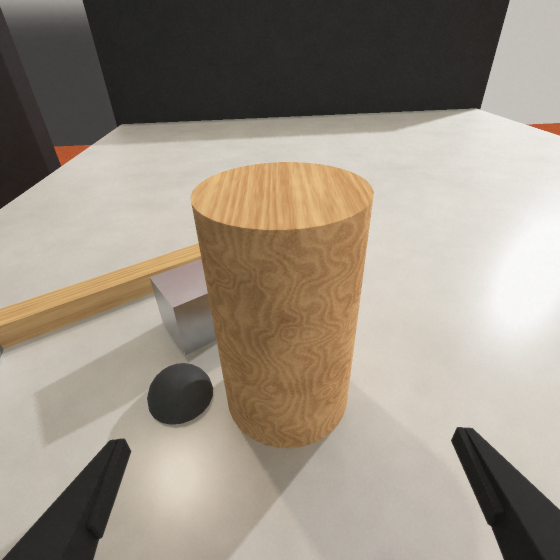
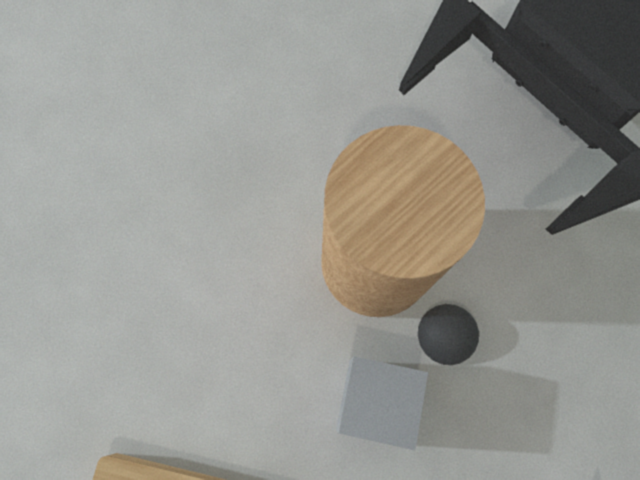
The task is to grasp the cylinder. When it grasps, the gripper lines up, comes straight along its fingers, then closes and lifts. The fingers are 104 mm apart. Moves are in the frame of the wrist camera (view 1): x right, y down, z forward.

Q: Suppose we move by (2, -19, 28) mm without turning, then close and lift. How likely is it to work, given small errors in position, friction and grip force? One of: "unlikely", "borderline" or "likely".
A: unlikely
